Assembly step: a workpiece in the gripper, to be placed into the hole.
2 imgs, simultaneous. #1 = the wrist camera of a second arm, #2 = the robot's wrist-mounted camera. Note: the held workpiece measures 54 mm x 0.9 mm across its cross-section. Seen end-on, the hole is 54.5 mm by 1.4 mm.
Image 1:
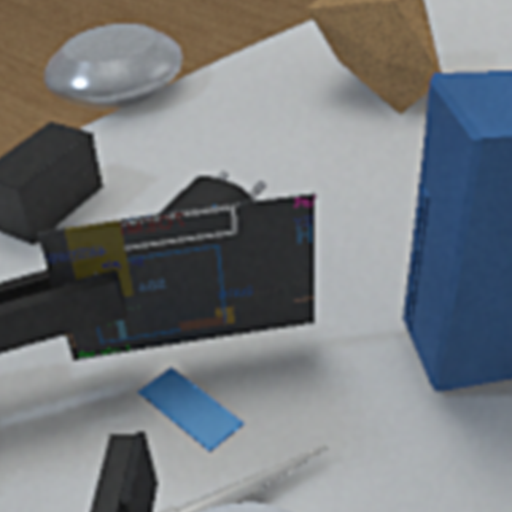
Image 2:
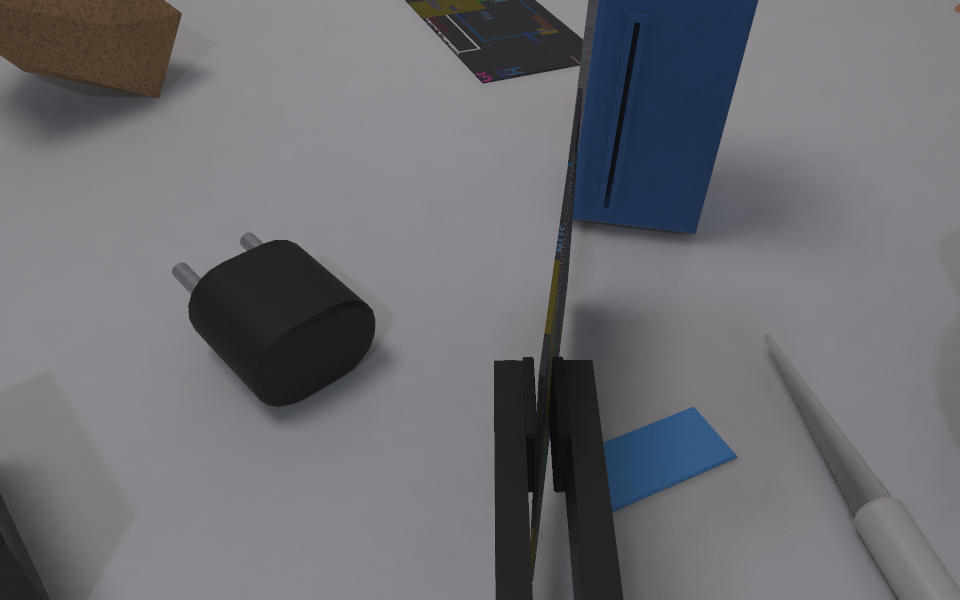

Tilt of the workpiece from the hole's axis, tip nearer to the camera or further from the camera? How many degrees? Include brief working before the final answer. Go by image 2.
If it were straight, the workpiece would be seen about 34° from end-on
It's seen about 34° from end-on
Its tail end leans 34 - 34 = 0°
Answer: 0°

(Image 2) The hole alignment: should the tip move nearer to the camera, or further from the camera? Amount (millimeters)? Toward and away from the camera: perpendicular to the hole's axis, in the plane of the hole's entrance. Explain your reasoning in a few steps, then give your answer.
Image 2: tip at (572, 192), hole at (620, 123)
Image 1: tip at (315, 262), hole at (414, 264)
Let g be the gap along the axis, d the offset away from image 2's camera, and s the offset to the right in image 2
s ≈ -10.2 mm
In image 2 it looks 16.2 mm out along the axis: 0.49 g + 0.87 d + 0.04 s = 16.2
In image 1 it looks 32.4 mm out along the axis: 0.95 g + 0.19 d - 0.23 s = 32.4
Solving: g = 31.3 mm, d = 1.4 mm
Answer: 1.4 mm nearer

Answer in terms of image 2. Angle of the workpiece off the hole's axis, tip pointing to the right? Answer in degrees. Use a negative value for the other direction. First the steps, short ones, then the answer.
Tip at (572, 192)
50 mm back along its center line: (554, 337)
If it were straight, that would be at (554, 339)
The difference has a component of 0.0 px to the right
At about 5.23 px/mm, that's 0.0 / 5.23 = 0.0 mm
Its tail end leans asin(0.0 / 50) = 0° that way
Answer: 0

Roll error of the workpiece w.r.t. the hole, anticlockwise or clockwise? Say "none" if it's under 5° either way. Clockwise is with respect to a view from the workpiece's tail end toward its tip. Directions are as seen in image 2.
none

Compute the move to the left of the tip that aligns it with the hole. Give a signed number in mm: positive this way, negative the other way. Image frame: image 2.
-10.2

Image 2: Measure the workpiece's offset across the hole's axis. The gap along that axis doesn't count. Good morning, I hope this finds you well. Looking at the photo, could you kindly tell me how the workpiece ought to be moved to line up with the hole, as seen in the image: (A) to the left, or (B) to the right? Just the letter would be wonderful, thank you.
B
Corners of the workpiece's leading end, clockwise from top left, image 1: (315, 196), (316, 198), (314, 321), (314, 319)
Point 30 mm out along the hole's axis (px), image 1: (325, 276)
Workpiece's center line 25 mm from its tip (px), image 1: (240, 272)
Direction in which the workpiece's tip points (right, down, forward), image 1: [0.97, -0.16, 0.17]
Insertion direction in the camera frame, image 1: [0.97, -0.16, 0.16]
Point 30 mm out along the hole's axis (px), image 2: (616, 187)
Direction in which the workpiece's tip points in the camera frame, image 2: [0.15, -0.65, 0.74]
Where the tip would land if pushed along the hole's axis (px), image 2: (581, 126)
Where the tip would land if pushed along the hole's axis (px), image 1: (404, 250)
